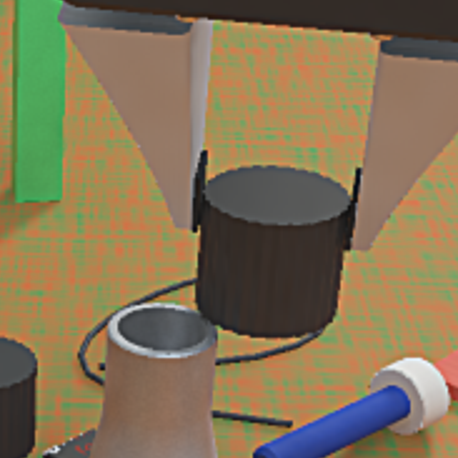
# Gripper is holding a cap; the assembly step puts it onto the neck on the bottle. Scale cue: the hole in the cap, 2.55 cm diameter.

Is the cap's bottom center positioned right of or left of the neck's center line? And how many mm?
21.8 mm right

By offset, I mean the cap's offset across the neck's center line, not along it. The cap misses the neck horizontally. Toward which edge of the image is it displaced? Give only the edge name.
right

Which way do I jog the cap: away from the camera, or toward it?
toward
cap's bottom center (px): [265, 305]
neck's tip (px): [162, 328]
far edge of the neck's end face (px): [165, 303]
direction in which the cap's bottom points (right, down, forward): [0.01, 0.86, 0.51]
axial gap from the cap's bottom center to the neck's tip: 1.4 mm
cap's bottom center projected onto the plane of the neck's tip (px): [264, 310]
